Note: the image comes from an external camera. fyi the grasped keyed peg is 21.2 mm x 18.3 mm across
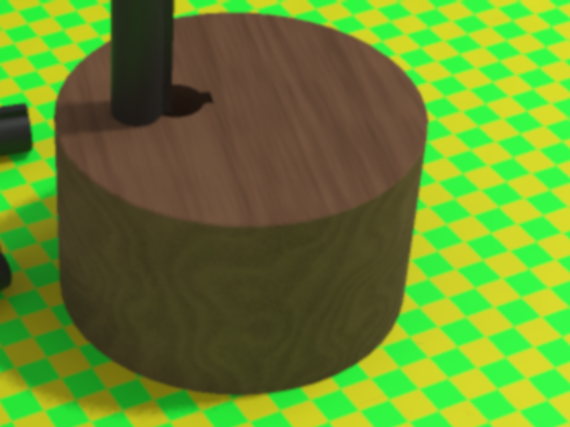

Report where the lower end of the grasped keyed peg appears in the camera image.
[136, 112]
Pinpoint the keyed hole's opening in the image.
[175, 100]
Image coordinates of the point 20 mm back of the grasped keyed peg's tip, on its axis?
[137, 63]
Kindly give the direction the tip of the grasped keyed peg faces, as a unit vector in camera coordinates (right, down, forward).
[0.02, 0.73, 0.68]
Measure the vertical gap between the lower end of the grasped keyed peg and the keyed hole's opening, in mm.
0.2
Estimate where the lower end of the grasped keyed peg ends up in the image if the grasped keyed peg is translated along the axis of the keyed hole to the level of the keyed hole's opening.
[136, 113]
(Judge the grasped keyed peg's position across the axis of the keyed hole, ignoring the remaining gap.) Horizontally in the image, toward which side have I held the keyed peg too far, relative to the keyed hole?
The left.
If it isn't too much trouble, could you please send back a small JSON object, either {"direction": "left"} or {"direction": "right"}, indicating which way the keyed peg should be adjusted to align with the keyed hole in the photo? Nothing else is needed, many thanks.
{"direction": "right"}
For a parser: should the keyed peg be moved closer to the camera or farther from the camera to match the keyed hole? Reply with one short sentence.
It should be moved farther from the camera.
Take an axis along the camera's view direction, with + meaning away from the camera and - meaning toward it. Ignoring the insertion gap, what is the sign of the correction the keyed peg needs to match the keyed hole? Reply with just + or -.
+
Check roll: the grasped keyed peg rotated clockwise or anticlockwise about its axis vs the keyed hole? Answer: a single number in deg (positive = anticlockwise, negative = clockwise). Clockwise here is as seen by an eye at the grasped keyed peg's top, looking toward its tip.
-3.5
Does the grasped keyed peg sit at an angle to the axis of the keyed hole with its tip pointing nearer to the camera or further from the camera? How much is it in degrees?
0.5° nearer
